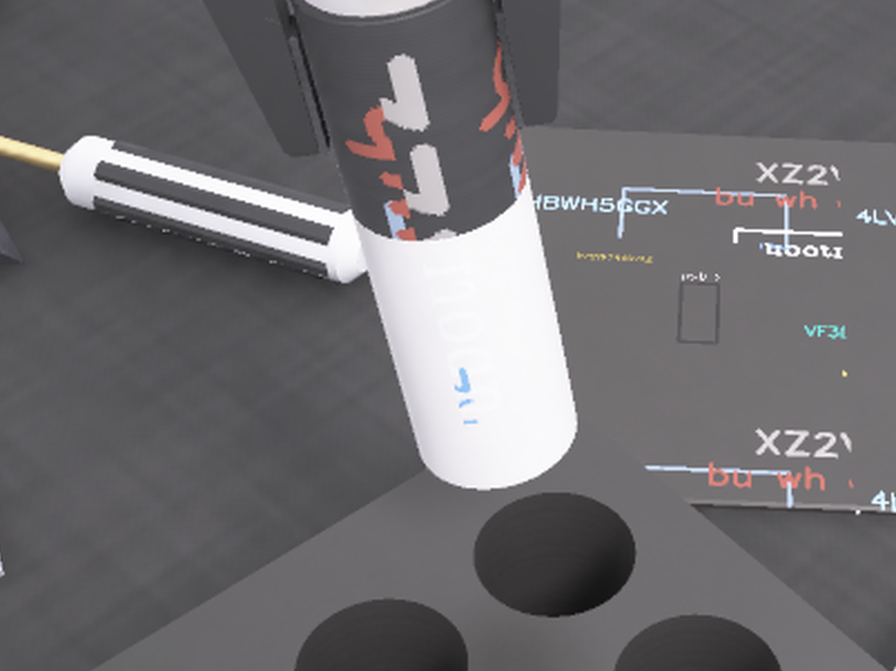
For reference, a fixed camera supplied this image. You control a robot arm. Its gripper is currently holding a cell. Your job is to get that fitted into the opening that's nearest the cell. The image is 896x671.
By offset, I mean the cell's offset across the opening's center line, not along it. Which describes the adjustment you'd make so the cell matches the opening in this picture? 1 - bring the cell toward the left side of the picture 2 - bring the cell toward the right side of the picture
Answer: 2
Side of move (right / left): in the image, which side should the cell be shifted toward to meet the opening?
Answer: Right
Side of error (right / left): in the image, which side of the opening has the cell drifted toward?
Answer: Left
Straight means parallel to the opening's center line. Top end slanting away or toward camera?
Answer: away
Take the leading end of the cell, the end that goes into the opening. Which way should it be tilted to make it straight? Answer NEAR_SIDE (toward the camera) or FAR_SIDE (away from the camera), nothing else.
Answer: FAR_SIDE
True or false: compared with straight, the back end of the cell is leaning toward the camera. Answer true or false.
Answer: false
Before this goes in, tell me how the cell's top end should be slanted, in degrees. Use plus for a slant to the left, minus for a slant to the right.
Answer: -8°
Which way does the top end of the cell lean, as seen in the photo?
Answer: Left
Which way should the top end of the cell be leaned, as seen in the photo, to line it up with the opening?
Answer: Right
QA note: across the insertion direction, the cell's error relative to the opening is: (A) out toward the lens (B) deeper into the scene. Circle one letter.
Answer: A
